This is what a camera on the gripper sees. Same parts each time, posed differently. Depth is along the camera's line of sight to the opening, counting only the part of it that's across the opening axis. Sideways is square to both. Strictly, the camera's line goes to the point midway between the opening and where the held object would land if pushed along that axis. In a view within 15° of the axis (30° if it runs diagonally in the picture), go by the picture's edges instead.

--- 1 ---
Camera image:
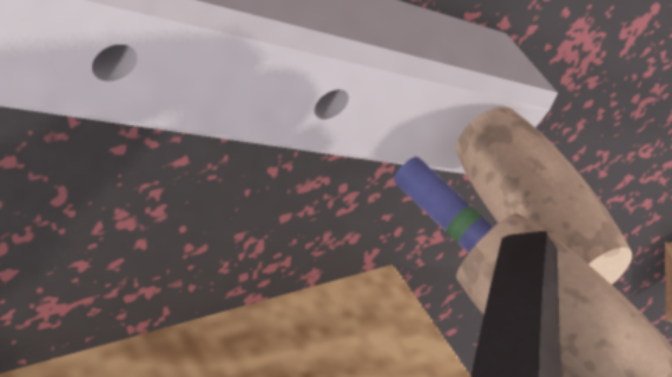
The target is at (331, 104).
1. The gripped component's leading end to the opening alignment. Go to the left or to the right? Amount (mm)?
2 mm left
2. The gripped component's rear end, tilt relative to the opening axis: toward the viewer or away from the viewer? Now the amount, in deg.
13° away
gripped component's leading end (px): (406, 169)

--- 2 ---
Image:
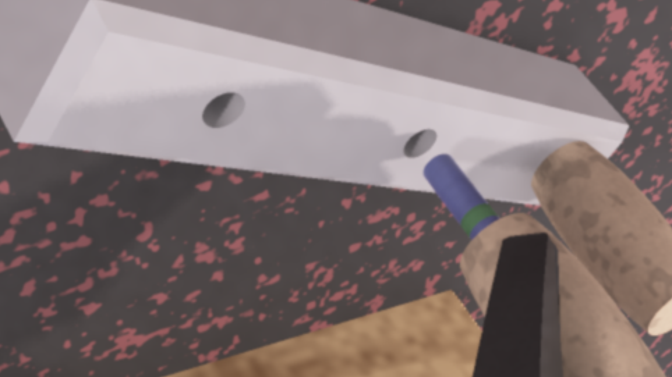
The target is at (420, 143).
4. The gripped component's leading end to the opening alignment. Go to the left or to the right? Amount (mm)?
0 mm
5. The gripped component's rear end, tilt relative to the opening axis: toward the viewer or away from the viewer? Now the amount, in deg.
0°
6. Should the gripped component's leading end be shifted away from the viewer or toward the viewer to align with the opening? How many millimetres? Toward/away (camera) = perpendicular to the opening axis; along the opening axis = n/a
0 mm
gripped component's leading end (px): (437, 165)

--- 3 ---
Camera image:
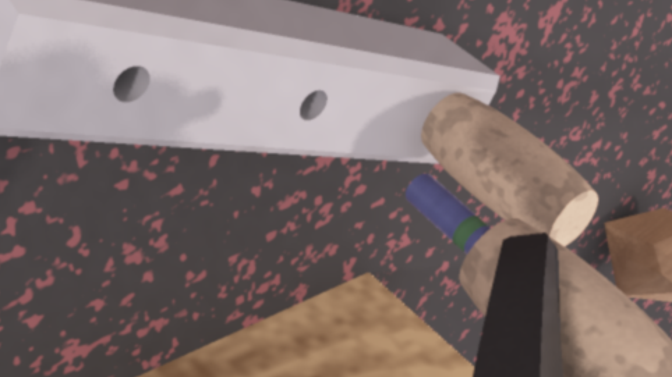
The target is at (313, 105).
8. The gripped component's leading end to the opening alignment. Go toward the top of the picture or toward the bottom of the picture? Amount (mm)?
0 mm
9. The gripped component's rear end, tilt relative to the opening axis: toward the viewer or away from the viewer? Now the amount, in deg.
0°
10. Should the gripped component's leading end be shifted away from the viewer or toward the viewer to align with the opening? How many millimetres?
5 mm away
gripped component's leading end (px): (418, 187)

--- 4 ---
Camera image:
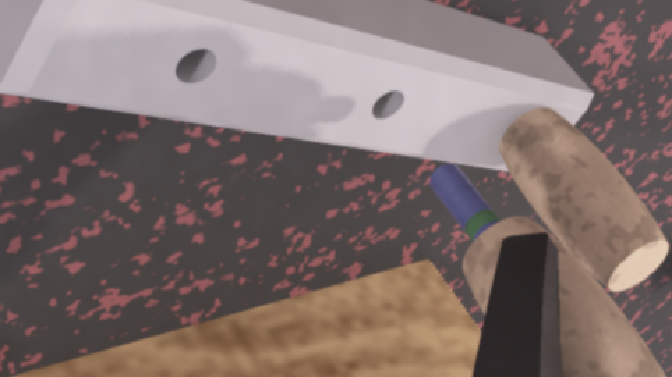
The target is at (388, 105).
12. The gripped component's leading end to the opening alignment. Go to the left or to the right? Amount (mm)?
0 mm
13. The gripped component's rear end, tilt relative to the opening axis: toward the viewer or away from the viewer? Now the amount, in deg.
6° toward
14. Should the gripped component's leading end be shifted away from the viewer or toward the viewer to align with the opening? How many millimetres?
0 mm
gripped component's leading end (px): (443, 175)

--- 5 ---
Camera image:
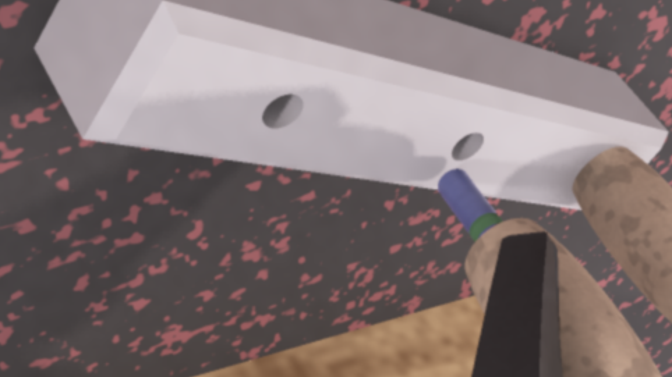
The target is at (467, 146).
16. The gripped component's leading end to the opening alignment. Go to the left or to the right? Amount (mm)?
4 mm right
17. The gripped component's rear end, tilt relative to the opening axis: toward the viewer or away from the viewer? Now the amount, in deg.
9° toward
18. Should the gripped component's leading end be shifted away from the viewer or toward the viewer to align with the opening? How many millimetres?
0 mm
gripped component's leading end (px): (451, 181)

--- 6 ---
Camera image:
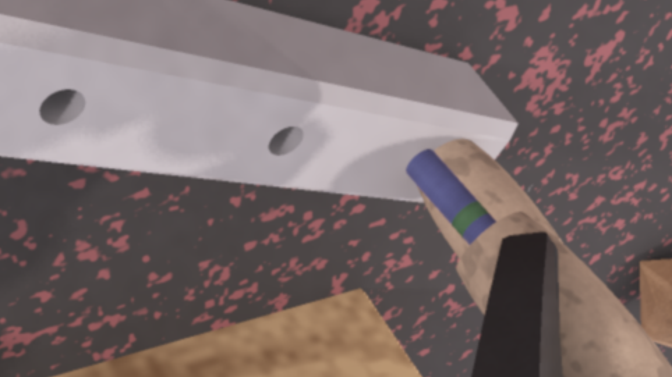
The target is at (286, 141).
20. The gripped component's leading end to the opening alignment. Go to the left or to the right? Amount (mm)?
11 mm left
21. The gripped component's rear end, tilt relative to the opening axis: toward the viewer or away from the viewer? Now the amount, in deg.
9° away
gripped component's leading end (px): (419, 161)

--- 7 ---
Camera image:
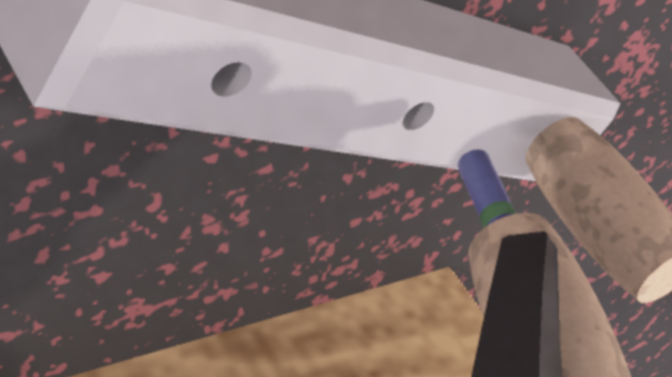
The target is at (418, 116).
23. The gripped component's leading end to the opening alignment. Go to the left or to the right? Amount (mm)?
2 mm left
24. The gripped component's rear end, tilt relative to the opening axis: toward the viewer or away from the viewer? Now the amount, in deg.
9° toward
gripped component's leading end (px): (472, 160)
